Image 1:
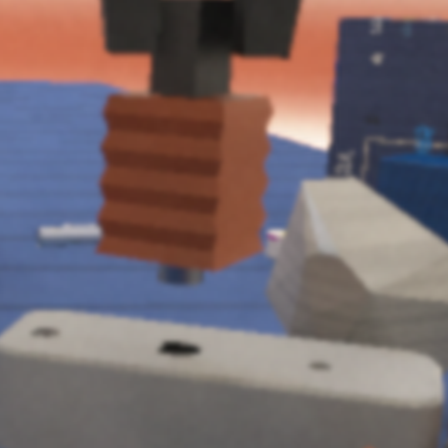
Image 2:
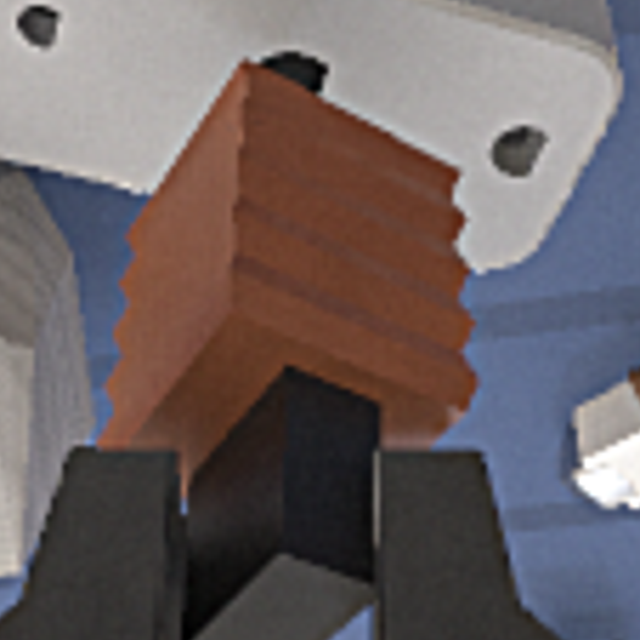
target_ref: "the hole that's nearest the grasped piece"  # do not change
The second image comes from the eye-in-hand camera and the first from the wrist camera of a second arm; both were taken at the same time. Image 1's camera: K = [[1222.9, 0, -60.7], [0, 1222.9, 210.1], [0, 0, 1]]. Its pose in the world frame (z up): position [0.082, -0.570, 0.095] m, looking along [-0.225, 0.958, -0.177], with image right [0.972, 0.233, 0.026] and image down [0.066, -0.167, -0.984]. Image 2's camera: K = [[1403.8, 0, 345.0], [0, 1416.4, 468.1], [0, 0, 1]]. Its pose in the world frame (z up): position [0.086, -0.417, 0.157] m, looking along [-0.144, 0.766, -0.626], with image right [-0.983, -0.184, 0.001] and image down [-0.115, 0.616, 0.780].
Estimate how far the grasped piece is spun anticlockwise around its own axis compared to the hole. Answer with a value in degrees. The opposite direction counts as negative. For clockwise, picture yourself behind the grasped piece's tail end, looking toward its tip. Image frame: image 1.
-14.6
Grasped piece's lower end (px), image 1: (178, 280)
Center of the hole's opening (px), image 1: (175, 348)
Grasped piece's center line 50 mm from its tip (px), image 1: (193, 35)
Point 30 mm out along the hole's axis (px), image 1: (184, 207)
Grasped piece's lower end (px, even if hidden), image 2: (292, 166)
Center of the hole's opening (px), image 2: (291, 92)
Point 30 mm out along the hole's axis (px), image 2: (284, 273)
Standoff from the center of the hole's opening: 15.0 mm
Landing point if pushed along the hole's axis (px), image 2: (295, 81)
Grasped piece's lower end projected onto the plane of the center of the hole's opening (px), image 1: (174, 350)
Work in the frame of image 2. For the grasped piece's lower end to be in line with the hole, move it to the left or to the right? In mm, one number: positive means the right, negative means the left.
-0.3
